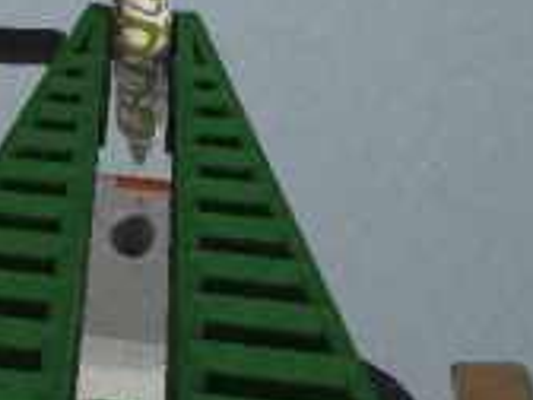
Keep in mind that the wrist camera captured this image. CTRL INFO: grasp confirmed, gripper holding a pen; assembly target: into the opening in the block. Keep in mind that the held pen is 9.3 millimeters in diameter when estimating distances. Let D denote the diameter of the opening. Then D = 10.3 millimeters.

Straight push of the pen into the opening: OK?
Not yet. Tilt the pen's rear end 6.9° away from the viewer, pivoting on its leading end. Move the pen 1.4 mm to the left and 1.2 mm toward the viewer. Then push it straight in.

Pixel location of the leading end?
[139, 169]

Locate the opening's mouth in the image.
[131, 232]

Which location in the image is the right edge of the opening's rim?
[154, 234]

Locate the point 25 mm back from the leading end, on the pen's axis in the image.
[140, 111]

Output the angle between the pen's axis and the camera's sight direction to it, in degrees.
22.5

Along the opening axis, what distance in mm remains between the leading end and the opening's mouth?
23.6 mm

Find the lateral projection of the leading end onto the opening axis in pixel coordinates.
[132, 174]

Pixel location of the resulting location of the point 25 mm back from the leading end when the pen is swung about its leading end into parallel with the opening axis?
[141, 96]

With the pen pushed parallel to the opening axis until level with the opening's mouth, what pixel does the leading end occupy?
[138, 227]

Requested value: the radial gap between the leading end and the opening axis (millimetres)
1.8
